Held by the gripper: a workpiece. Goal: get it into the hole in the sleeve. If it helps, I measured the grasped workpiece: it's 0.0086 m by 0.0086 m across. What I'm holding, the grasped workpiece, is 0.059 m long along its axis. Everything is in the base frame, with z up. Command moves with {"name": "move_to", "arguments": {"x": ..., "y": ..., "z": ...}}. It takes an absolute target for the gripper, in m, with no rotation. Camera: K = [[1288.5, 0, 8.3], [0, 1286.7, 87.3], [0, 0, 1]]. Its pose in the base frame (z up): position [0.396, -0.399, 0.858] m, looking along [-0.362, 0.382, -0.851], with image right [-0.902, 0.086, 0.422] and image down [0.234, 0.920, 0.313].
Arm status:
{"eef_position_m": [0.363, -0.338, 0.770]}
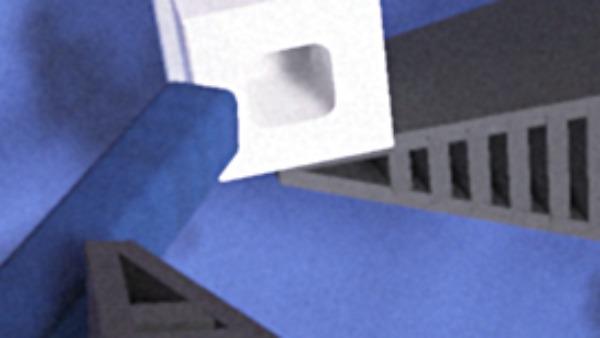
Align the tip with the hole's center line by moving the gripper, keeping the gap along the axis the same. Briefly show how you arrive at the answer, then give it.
Now at [0.363, -0.338, 0.770]
Move by [-0.009, -0.002, 0.004]
x: 0.363 - 0.009 = 0.354
y: -0.338 - 0.002 = -0.340
z: 0.770 + 0.004 = 0.774
Answer: {"name": "move_to", "arguments": {"x": 0.354, "y": -0.340, "z": 0.774}}
